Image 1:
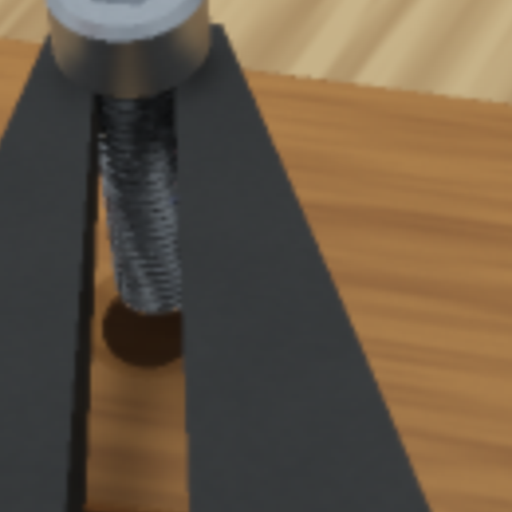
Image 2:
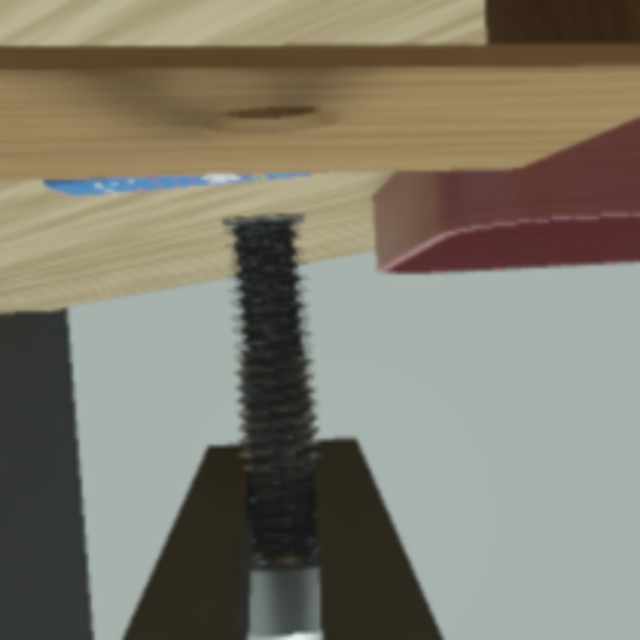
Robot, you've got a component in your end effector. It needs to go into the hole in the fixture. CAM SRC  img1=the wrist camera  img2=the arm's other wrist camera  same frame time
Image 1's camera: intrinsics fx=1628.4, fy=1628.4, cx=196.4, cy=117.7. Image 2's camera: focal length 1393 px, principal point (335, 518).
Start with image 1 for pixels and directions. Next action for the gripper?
Tilt the component's rear end 4.3° towards the camera, pivoting on its tip. Shift the component 1.2 mm left and 1.3 mm away from the camera. Then guide it straight in.
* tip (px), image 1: (158, 282)
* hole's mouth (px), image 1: (149, 319)
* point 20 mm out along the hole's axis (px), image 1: (135, 202)
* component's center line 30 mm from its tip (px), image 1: (133, 56)
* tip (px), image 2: (263, 216)
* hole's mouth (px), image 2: (272, 121)
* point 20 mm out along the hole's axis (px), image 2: (286, 340)
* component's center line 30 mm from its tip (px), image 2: (286, 537)
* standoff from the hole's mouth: 8.7 mm
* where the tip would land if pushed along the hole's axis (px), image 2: (257, 119)
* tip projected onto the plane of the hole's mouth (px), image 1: (163, 329)
